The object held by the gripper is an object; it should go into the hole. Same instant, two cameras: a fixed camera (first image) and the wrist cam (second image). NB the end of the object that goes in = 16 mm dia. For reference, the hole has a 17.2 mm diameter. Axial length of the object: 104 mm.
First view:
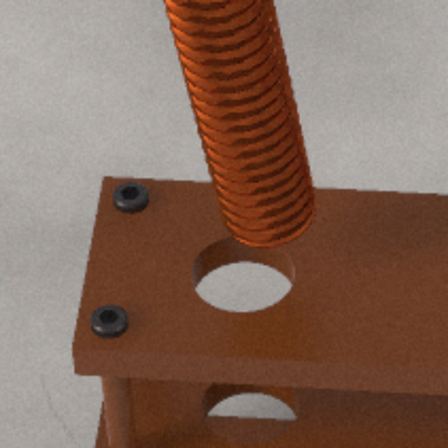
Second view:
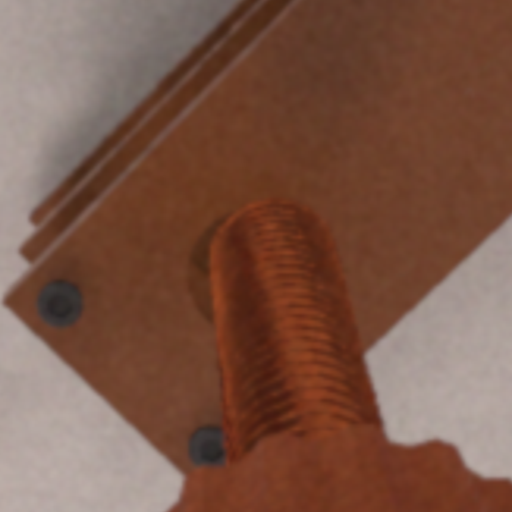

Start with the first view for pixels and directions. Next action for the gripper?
Swing the object's back end 7 deg to the right and 5 deg away from the viewer, pivoting on its leading end. Move the object 5 mm to the left and 2 mm toward the viewer. Then push it straight in.
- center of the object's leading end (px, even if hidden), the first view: (270, 212)
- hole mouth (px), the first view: (243, 273)
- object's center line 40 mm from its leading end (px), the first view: (229, 43)
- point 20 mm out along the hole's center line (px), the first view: (238, 187)
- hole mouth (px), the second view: (252, 273)
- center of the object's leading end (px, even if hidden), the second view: (273, 256)
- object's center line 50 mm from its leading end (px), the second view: (302, 430)
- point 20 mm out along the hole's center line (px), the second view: (263, 307)
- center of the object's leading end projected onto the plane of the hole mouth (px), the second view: (266, 237)
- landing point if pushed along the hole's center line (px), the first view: (271, 265)
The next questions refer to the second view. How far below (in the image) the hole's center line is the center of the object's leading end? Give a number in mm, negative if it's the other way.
-5
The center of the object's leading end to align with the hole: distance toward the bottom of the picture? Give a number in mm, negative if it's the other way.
+5
